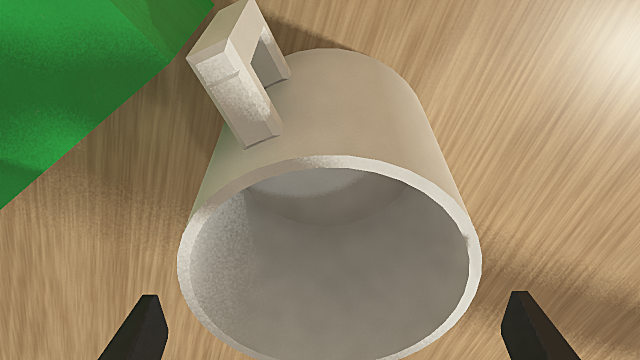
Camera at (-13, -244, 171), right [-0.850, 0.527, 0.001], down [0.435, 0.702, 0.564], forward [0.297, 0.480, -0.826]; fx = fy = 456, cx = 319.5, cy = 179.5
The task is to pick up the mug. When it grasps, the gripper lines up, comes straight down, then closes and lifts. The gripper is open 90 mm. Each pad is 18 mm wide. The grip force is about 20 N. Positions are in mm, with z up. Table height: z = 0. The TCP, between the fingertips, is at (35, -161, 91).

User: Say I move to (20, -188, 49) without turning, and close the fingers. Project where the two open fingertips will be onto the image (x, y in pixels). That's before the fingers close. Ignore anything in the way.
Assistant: (177, 133) and (476, 129)

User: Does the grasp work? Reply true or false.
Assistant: true
